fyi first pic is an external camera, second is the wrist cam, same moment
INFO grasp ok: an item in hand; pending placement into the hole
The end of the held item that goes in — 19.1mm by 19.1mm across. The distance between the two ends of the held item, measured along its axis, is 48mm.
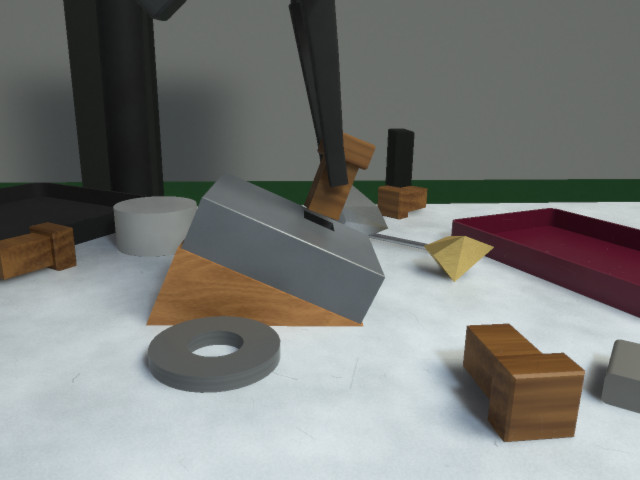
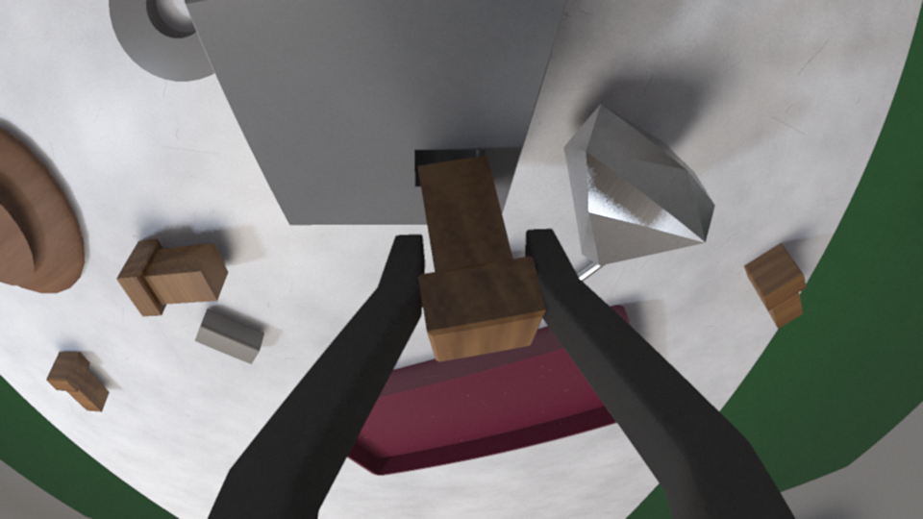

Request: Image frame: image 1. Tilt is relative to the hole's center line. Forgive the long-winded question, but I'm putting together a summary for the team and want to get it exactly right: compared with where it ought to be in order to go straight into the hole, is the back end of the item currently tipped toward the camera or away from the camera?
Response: Away

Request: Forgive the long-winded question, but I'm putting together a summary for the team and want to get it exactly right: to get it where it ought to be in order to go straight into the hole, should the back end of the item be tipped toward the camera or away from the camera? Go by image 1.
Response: Toward

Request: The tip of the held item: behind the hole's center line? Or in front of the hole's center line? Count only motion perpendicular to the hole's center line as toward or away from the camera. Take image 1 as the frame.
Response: behind

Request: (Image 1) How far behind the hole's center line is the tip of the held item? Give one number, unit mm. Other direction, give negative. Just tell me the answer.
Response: +1.4

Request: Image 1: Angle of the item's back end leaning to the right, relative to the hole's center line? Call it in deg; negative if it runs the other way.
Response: -4

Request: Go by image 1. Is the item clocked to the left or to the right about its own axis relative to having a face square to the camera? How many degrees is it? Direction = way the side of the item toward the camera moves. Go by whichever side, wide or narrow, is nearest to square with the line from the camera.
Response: right, 12 degrees

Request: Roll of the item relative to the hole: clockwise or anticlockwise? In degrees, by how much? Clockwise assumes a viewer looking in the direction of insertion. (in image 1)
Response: anticlockwise, 5 degrees
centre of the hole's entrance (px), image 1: (318, 220)
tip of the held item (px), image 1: (320, 212)
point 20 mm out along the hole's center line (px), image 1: (333, 190)
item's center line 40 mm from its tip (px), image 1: (345, 150)
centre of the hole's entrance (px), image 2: (448, 169)
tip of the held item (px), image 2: (453, 180)
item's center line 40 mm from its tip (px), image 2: (480, 310)
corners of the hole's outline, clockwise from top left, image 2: (414, 149), (485, 150), (478, 187), (414, 187)
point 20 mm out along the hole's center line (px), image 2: (449, 229)
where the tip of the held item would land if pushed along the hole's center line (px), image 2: (453, 167)
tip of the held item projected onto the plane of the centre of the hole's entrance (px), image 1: (317, 219)
